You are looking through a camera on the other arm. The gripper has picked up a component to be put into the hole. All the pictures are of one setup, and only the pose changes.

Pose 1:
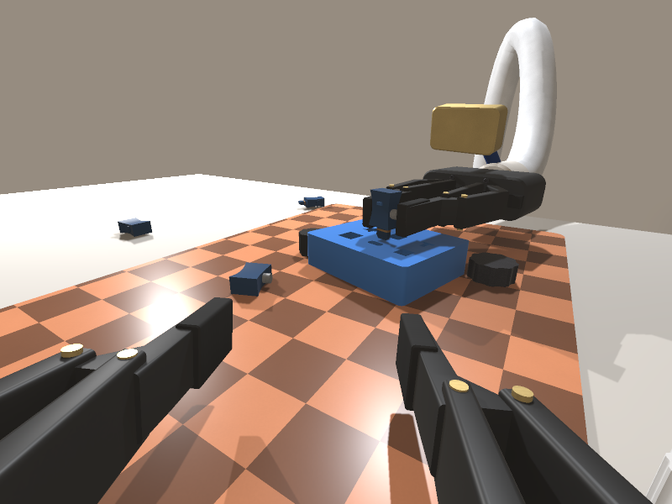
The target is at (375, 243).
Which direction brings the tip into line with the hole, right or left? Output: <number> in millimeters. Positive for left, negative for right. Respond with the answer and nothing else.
5.4

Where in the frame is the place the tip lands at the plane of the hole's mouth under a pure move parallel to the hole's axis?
(383, 240)

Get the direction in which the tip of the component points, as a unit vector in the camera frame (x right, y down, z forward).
[-0.01, 0.94, 0.34]

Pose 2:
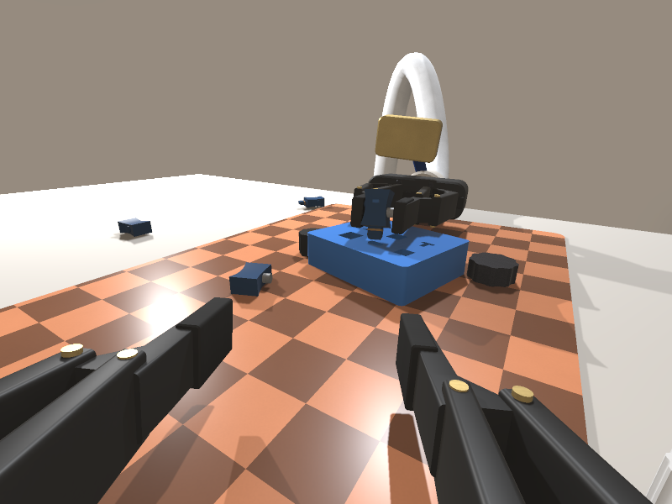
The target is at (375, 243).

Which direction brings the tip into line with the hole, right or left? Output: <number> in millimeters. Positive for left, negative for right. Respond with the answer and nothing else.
-1.0

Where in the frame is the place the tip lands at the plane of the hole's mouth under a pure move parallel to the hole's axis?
(374, 242)

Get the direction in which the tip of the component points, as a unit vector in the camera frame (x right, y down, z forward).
[-0.11, 0.99, -0.01]

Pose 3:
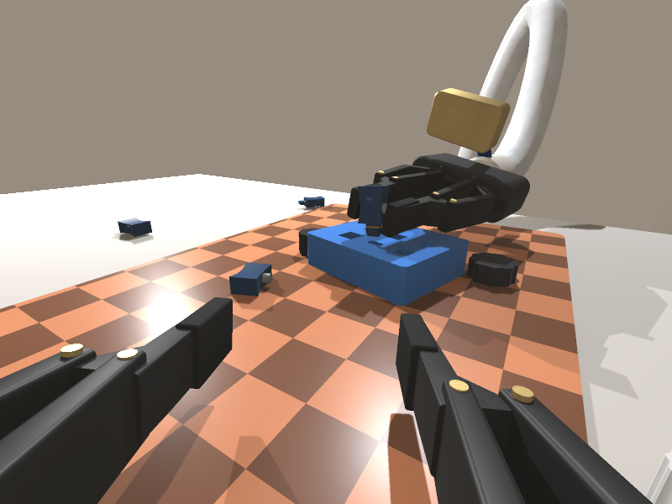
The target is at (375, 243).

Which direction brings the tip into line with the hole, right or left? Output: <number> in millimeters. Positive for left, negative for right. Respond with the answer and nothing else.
-1.7

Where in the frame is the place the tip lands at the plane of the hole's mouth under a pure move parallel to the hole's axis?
(373, 243)

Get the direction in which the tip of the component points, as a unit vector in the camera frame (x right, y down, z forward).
[0.02, 0.97, 0.23]
